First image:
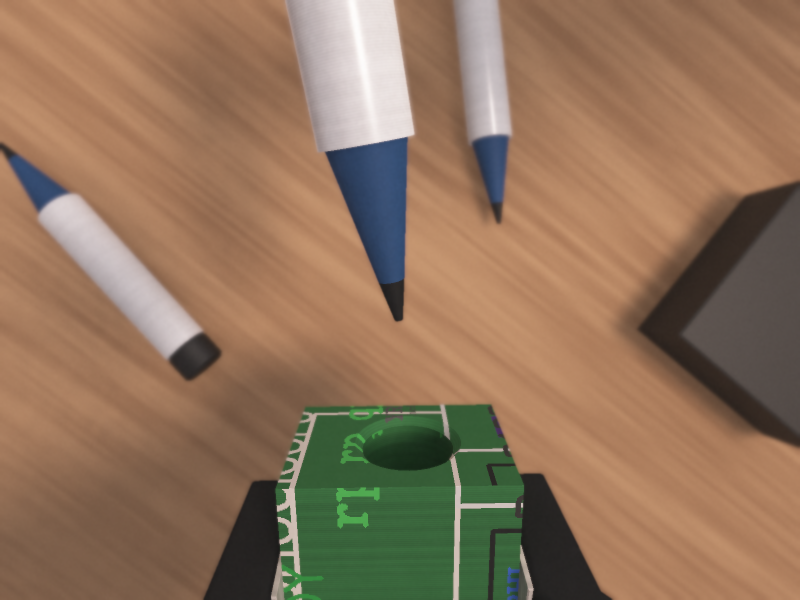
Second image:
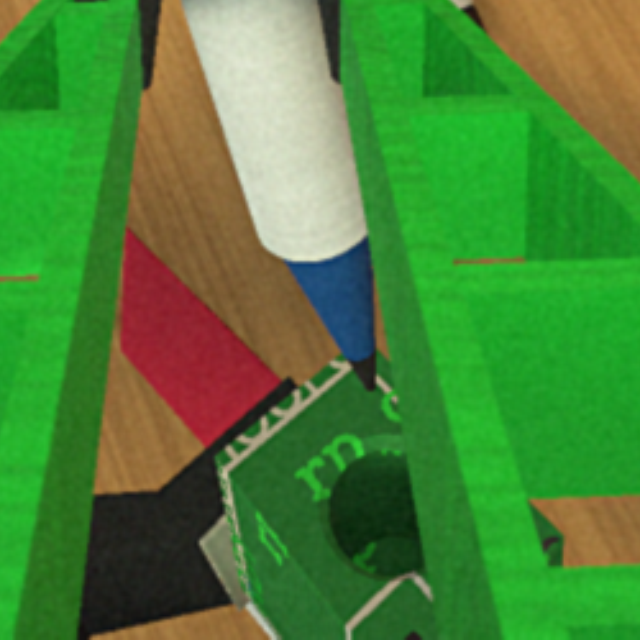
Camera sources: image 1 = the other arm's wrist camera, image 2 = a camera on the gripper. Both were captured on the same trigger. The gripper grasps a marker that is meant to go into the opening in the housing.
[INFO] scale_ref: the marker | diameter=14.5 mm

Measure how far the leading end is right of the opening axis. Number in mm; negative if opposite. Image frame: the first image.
-1.3
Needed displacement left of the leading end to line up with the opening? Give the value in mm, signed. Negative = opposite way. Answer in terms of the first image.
-1.3
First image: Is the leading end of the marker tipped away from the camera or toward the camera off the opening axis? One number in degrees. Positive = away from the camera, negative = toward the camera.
4
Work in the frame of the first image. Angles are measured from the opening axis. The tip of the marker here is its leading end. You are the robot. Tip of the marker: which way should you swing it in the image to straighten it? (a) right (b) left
b
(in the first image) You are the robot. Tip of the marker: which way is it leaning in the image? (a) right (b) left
a
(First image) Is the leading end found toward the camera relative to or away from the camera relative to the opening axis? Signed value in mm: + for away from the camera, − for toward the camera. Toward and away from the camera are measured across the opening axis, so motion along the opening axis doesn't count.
0.0
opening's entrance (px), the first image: (407, 440)
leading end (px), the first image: (398, 320)
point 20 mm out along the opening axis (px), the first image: (407, 331)
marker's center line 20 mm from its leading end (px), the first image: (376, 198)
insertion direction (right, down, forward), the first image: [0.01, 0.97, 0.25]
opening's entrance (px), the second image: (388, 504)
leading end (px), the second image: (370, 386)
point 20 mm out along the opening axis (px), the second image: (379, 404)
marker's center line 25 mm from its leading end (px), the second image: (323, 231)
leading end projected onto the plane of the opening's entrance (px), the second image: (381, 495)
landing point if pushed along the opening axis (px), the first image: (400, 440)
